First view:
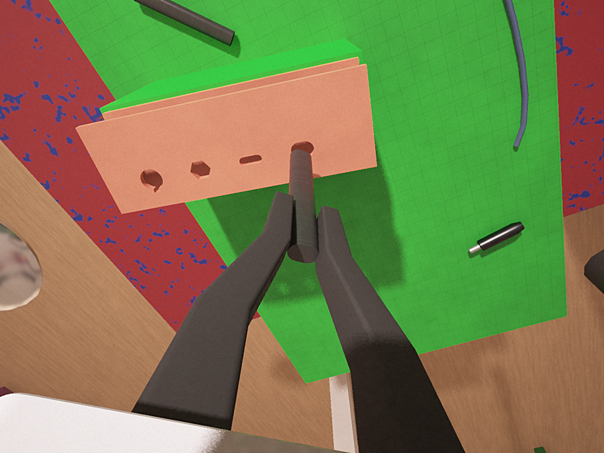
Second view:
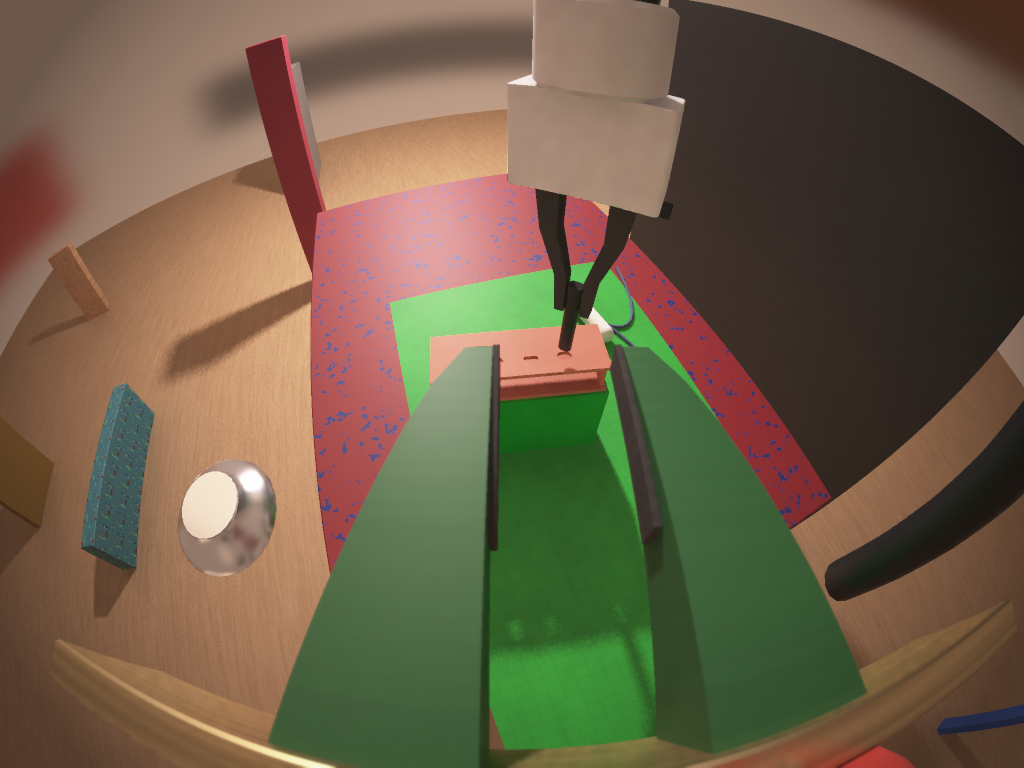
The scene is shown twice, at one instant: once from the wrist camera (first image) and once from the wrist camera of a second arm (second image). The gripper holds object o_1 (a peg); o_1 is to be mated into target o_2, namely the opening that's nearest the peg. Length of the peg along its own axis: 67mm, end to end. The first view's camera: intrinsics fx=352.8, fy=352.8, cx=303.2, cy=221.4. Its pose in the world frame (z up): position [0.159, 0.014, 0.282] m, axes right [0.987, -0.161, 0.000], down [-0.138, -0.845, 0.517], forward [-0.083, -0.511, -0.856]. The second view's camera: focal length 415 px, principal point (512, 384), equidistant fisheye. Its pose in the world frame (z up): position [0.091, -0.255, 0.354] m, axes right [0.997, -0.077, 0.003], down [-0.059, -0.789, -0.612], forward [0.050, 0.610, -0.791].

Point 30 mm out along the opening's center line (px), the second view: (568, 328)
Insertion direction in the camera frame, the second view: [0.00, 0.61, 0.79]
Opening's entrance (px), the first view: (302, 150)
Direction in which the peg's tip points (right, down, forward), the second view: [-0.01, 0.52, 0.86]
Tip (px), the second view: (564, 347)
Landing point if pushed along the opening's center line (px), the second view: (563, 355)
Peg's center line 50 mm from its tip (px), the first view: (302, 222)
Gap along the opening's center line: 9.8 mm
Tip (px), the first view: (300, 157)

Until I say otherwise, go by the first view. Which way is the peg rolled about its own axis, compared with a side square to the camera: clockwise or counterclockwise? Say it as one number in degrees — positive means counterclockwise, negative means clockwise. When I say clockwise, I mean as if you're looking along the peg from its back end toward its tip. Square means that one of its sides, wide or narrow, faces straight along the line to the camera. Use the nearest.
-20
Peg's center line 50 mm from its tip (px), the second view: (573, 302)

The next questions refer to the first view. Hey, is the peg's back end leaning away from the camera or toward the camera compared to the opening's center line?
Away

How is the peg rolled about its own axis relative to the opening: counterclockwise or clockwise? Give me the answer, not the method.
Clockwise

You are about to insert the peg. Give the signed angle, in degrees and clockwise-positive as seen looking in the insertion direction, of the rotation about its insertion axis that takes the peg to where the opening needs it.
-31°
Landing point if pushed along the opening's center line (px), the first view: (300, 150)
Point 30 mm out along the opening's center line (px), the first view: (302, 174)
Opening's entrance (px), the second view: (564, 355)

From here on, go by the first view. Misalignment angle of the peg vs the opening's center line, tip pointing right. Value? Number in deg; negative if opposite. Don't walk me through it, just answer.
-1
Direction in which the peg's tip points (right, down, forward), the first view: [-0.02, -0.61, 0.79]
